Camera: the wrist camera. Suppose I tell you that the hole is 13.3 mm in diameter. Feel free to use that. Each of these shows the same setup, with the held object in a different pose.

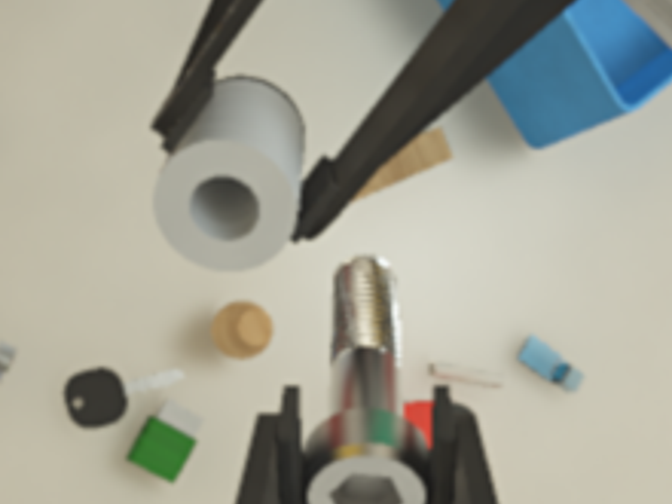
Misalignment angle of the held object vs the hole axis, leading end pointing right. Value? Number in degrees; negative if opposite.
-1
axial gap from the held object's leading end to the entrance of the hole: 9 mm

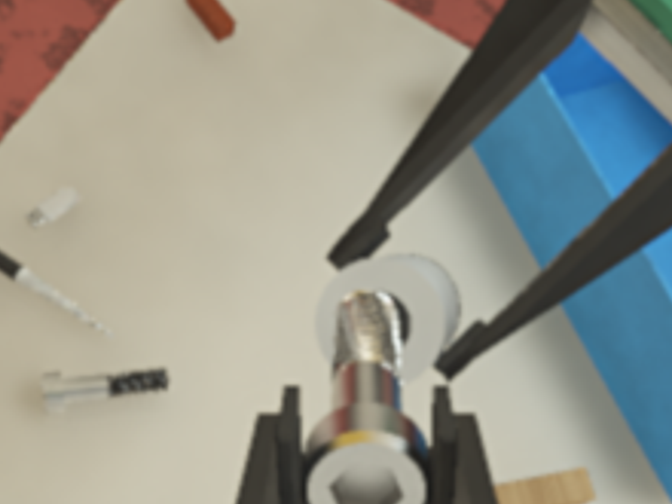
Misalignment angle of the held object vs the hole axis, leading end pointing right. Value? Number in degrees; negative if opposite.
-10
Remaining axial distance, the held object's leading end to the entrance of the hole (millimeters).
Can't tell exactly from nearly end-on: probably 3 to 25 mm. A look from the side would settle it.

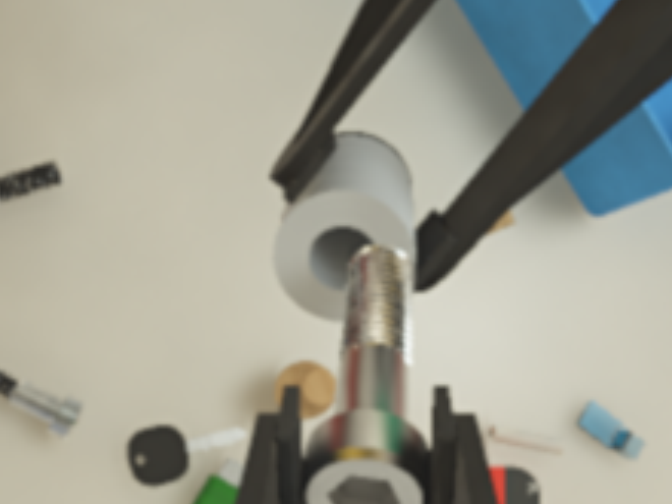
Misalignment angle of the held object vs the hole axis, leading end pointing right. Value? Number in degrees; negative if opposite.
1
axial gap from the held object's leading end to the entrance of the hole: 5 mm

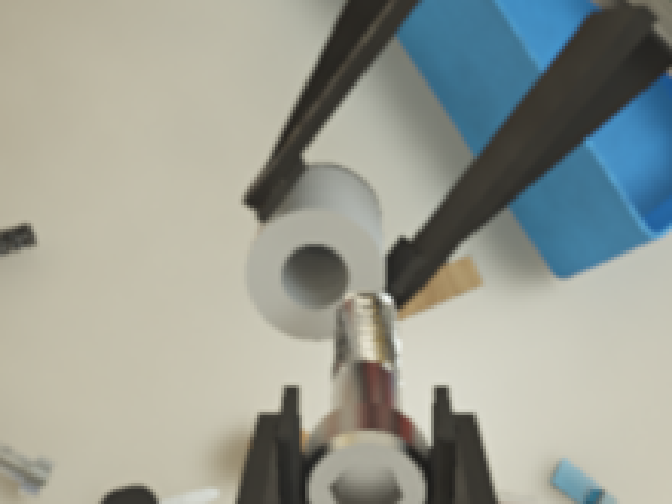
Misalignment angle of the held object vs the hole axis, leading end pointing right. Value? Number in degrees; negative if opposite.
0
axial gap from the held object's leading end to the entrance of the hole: 5 mm

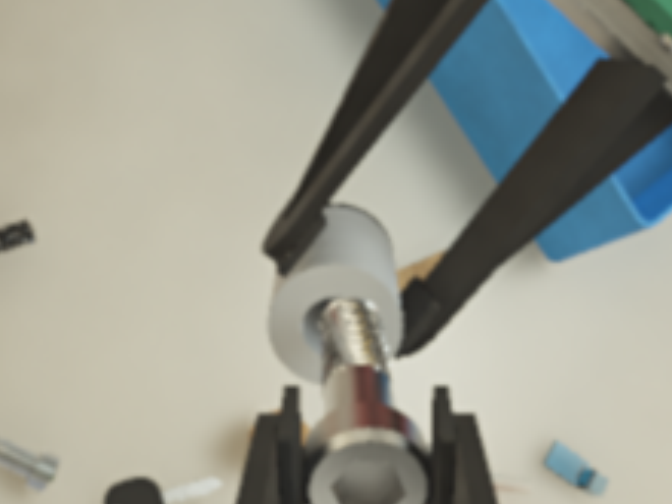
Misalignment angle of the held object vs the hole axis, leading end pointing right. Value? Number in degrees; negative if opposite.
-2
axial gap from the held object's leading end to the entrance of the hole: 7 mm

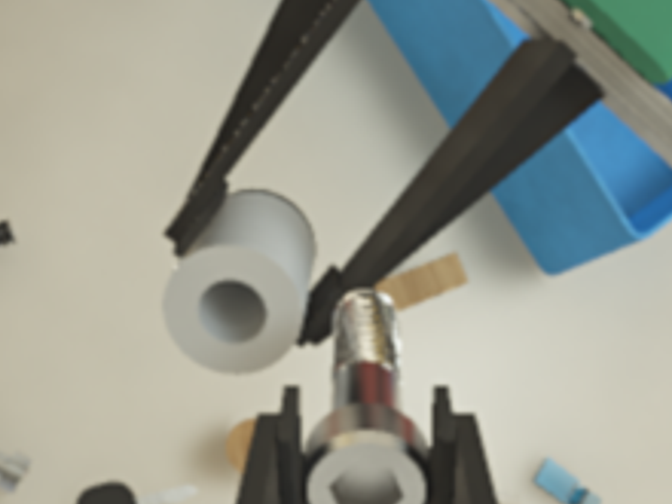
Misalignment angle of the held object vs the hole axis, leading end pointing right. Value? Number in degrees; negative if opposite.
-2
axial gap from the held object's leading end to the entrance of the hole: 0 mm

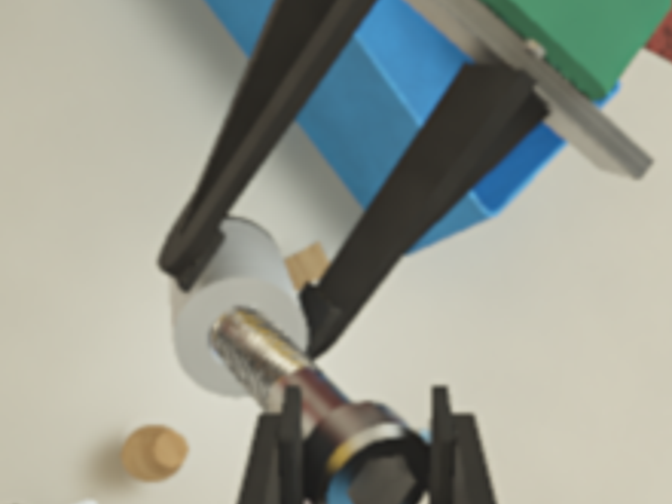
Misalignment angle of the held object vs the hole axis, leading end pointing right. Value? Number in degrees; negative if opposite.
-15
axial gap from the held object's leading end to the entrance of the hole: 13 mm

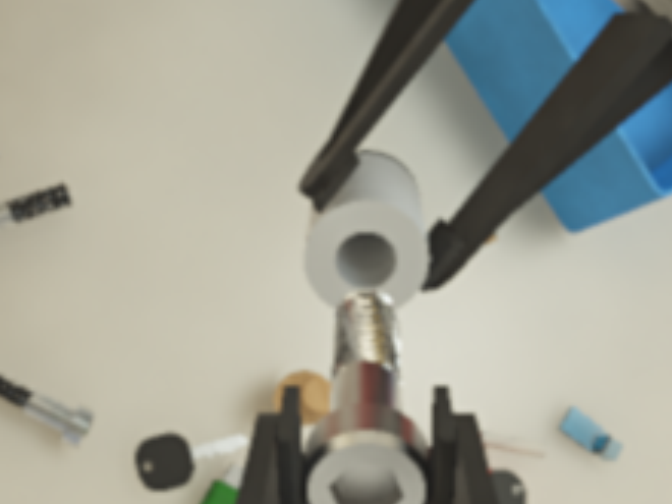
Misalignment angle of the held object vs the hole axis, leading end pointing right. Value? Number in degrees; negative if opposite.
0
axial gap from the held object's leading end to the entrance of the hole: 28 mm
